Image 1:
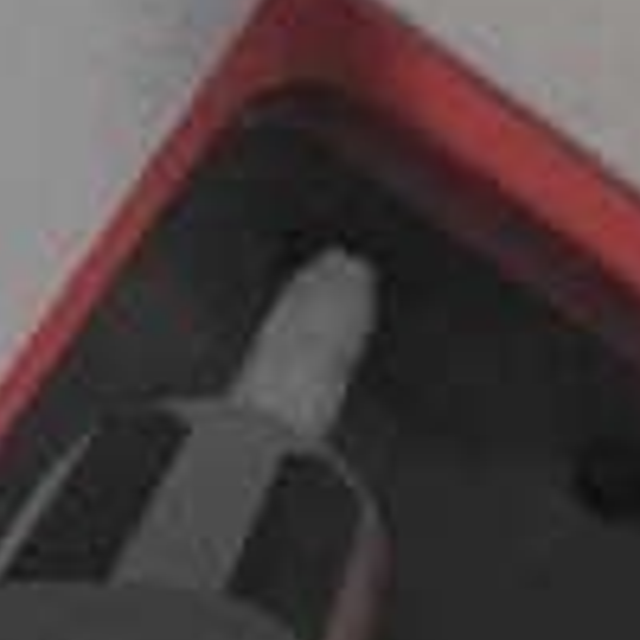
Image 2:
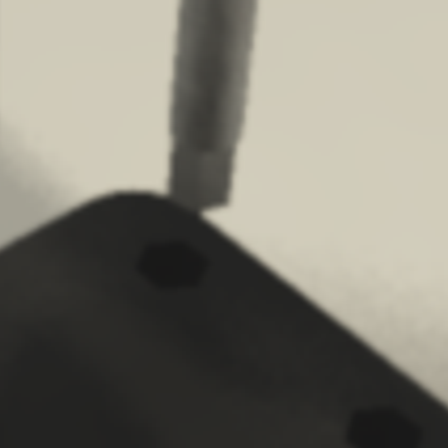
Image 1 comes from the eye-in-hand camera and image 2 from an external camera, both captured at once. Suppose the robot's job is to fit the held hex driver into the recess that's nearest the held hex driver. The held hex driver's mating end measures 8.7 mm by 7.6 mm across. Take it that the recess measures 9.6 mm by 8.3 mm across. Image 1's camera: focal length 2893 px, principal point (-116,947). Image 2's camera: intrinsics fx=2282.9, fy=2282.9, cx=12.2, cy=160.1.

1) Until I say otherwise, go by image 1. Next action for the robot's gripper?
Twist the held hex driver 12° clockwise, as seen from its back end. Shift the held hex driver 2 mm left. Then guide it straight in.
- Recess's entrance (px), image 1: (321,264)
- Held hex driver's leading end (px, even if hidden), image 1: (333,292)
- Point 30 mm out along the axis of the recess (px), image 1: (286,335)
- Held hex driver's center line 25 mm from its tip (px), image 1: (304,356)
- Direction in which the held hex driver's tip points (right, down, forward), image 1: [0.24, -0.42, 0.88]
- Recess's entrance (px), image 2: (172,264)
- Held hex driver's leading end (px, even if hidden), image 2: (199,192)
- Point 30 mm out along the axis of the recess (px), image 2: (189,74)
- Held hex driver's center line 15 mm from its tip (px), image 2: (209,95)
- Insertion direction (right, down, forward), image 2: [-0.02, 0.76, 0.65]
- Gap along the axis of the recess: 13 mm
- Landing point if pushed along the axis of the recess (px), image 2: (191,268)
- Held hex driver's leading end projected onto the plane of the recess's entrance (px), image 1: (346,264)

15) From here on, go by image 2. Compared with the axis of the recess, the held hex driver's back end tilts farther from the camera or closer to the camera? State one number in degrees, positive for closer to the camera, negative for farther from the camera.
0

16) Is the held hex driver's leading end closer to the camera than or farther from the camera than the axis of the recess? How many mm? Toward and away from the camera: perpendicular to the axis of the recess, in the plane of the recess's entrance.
0 mm
